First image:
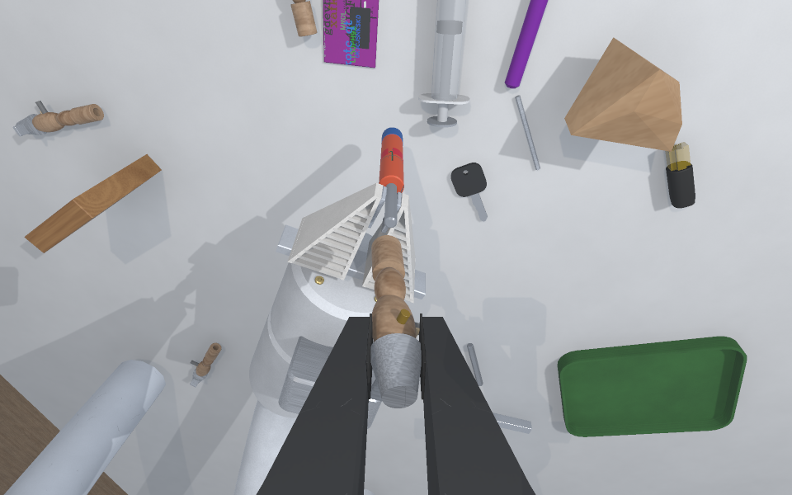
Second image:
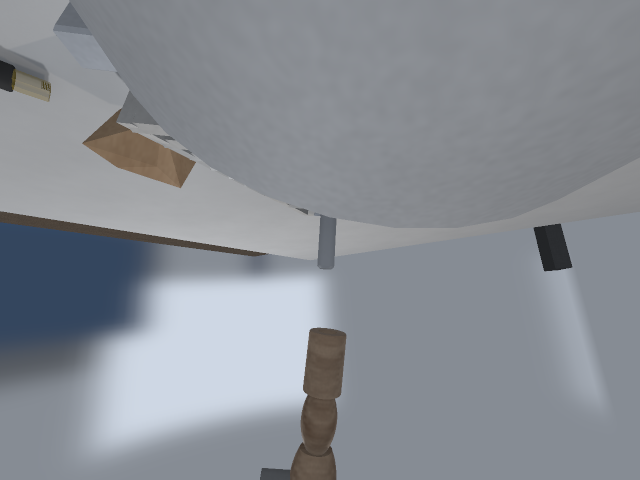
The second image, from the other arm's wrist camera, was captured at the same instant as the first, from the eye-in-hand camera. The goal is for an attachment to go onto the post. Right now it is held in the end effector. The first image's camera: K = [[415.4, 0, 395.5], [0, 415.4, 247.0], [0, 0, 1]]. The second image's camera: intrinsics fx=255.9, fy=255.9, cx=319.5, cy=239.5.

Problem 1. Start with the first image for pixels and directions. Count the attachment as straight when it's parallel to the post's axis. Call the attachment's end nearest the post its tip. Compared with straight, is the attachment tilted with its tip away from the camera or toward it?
It's tilted with its tip away from the camera.
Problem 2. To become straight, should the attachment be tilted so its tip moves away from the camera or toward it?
It should be tilted so its tip moves toward the camera.
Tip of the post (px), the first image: (390, 223)
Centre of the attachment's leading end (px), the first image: (386, 247)
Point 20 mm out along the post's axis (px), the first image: (390, 250)
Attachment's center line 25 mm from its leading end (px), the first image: (389, 287)
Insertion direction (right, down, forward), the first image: [0.00, -0.59, 0.81]
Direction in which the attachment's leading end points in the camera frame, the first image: [-0.07, -0.56, 0.83]
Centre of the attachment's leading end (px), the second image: (328, 331)
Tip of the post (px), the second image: (325, 268)
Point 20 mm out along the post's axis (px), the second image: (322, 331)
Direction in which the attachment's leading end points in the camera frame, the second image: [0.11, -0.98, 0.15]
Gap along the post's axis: 19.9 mm
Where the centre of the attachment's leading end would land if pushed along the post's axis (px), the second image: (331, 269)
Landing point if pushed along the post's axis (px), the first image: (387, 220)
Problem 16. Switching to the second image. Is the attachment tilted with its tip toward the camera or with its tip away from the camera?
It's tilted 3.5° with its tip toward the camera.
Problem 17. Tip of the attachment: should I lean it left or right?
Left.
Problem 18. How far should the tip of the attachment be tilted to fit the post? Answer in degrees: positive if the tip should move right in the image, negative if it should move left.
-3.0°
